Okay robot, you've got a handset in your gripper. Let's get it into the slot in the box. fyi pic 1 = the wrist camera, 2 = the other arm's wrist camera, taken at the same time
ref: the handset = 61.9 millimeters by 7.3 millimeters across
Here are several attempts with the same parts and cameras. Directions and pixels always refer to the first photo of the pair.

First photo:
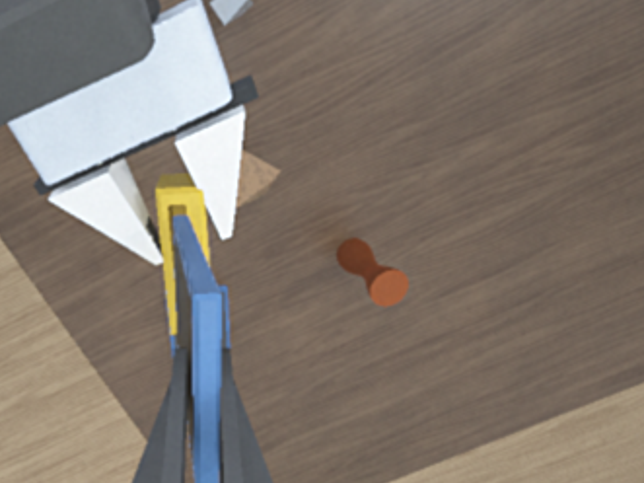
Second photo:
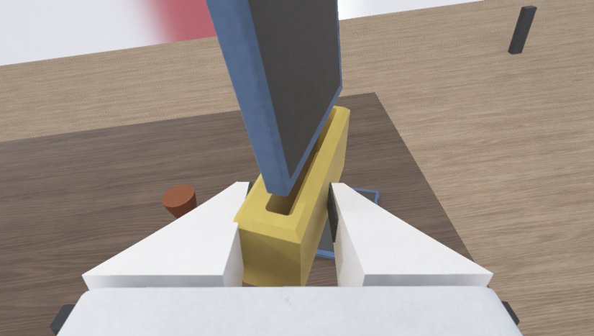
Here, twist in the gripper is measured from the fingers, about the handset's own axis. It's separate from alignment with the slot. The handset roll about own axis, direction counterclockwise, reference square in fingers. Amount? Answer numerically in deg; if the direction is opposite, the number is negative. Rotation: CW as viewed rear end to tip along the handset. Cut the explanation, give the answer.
0.2

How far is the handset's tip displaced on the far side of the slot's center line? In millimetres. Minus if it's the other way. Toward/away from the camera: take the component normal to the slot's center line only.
3.6

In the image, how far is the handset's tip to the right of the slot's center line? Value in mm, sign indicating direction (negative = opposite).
0.5

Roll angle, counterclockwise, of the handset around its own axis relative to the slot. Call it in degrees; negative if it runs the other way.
-3.5

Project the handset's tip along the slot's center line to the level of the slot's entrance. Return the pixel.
[182, 278]

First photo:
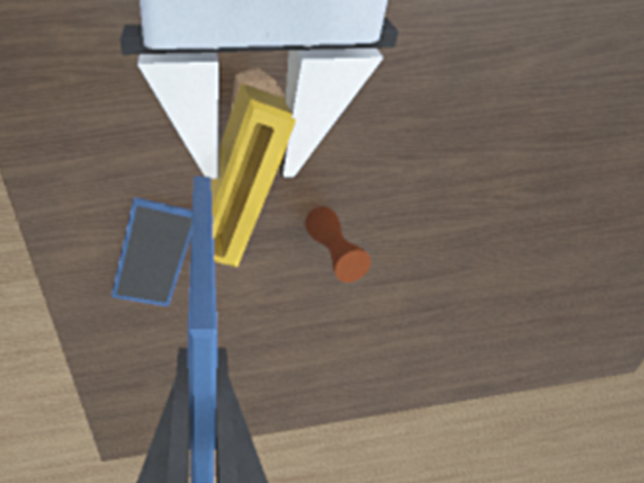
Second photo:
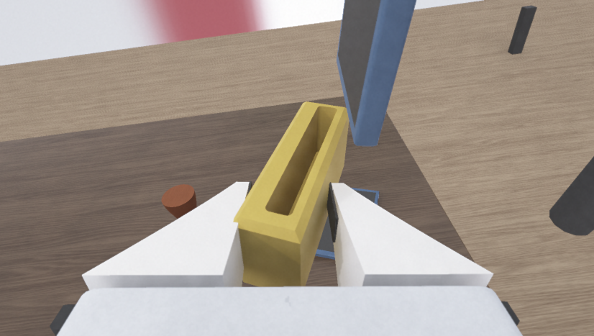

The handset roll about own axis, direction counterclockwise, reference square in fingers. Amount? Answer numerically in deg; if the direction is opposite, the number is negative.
0.0

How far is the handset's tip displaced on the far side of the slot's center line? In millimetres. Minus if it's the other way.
12.9

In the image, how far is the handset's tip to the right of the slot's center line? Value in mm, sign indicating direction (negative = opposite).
-20.5

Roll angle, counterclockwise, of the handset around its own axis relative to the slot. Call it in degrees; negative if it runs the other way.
17.8

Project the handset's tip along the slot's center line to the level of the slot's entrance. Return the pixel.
[200, 231]

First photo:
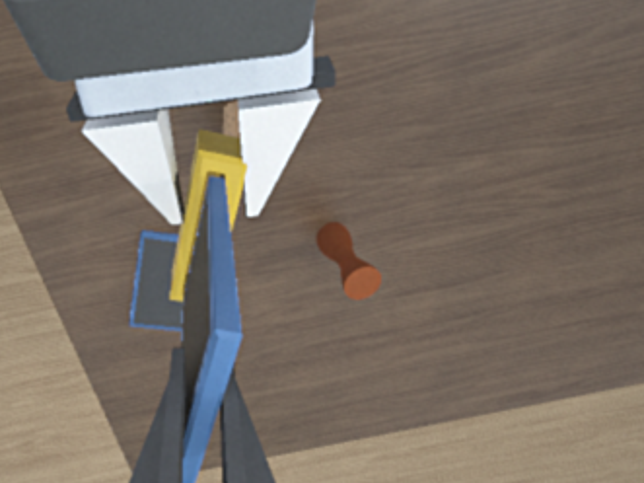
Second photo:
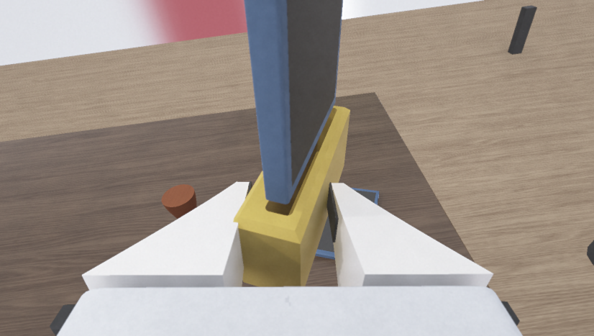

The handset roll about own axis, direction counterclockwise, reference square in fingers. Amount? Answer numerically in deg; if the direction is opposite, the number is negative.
-11.6

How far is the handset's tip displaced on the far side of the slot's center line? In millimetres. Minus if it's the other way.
0.2

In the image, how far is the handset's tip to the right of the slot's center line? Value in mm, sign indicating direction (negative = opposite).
0.3

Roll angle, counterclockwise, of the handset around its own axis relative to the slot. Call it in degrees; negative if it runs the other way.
0.0

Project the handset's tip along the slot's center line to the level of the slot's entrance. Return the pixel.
[202, 240]

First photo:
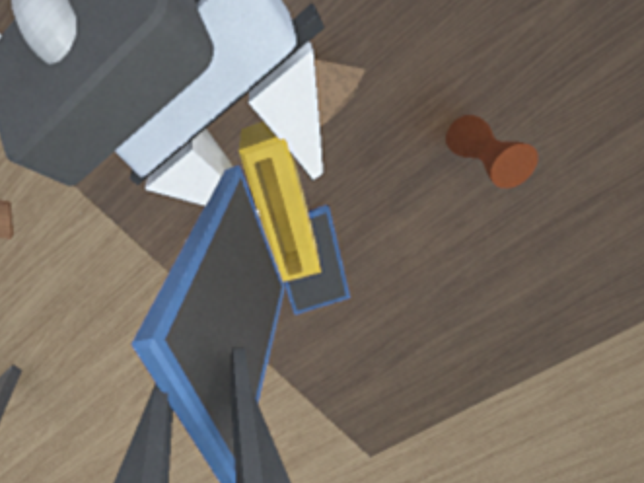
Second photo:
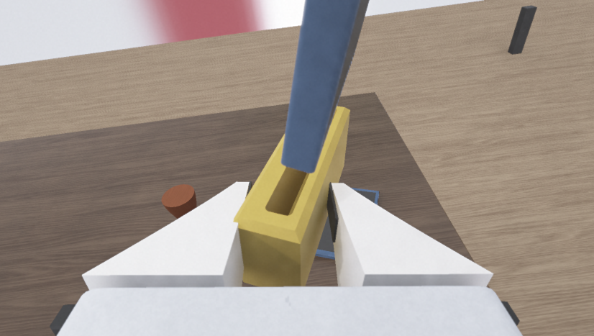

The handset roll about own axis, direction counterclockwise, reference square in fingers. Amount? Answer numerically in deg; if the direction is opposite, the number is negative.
24.0

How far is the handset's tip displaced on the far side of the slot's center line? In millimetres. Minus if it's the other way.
-8.8

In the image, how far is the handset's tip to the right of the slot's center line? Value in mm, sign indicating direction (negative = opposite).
-10.8

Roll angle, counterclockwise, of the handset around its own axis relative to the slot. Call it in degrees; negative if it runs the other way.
2.7

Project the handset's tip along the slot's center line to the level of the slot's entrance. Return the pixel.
[257, 205]

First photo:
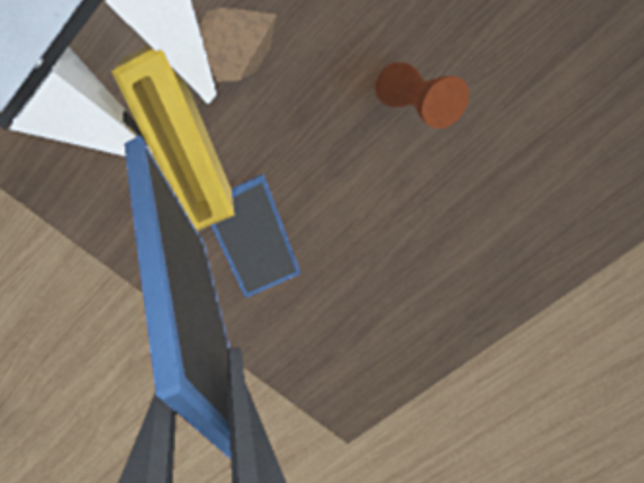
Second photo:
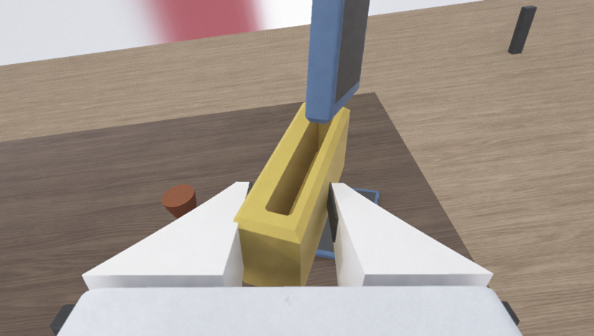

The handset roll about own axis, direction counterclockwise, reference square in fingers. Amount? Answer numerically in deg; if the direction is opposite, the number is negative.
23.3

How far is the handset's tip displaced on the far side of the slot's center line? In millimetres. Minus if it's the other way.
13.0

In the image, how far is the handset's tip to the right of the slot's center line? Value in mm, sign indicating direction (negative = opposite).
-0.6

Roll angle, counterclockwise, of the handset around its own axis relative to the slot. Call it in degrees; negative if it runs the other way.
0.4

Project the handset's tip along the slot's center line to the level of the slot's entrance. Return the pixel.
[170, 185]
